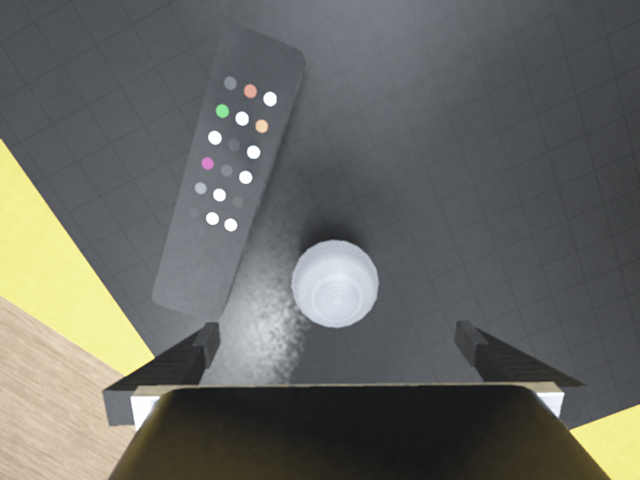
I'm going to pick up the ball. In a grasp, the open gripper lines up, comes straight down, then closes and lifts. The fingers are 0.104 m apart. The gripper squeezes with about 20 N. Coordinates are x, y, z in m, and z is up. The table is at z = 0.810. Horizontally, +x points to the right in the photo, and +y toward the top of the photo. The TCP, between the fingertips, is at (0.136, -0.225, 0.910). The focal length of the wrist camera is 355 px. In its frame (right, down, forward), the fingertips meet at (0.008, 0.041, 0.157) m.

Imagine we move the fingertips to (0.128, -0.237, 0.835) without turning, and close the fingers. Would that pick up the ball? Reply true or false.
true
